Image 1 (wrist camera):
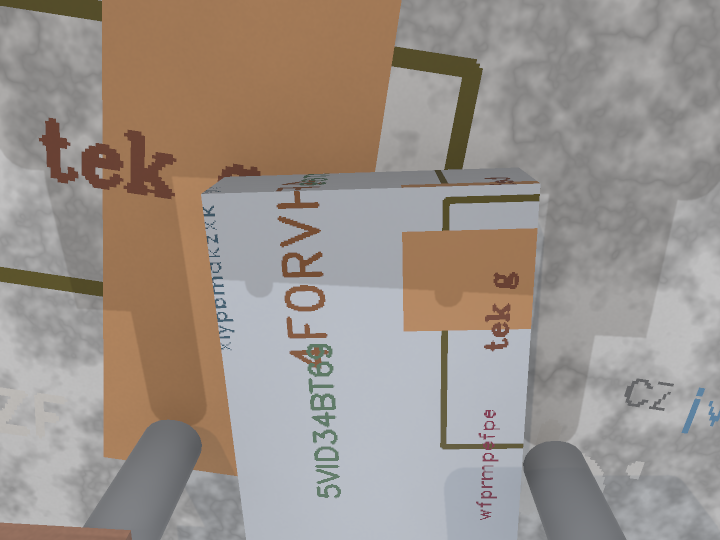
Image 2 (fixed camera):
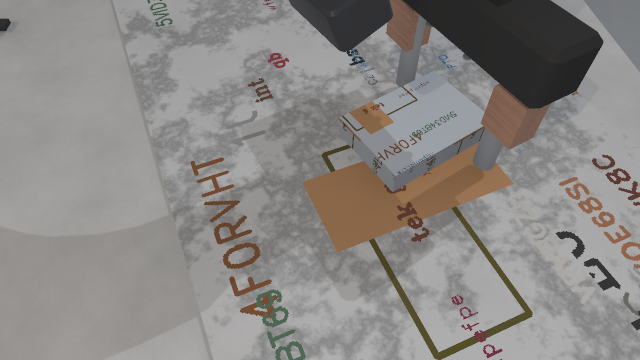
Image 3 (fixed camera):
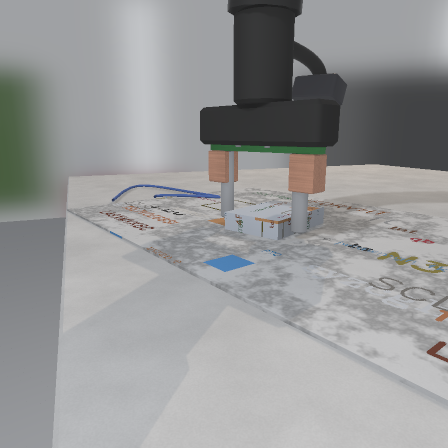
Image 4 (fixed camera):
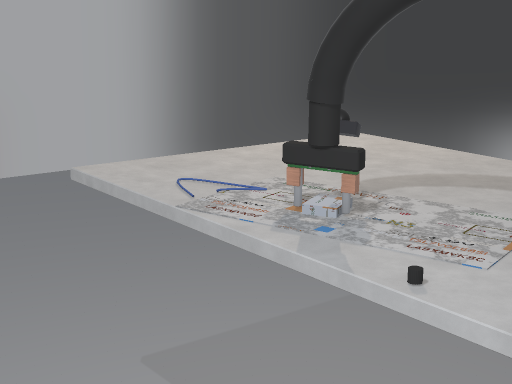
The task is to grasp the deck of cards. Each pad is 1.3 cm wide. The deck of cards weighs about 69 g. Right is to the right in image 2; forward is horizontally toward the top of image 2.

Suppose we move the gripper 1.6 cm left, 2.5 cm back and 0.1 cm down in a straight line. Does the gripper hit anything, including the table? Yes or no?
Yes
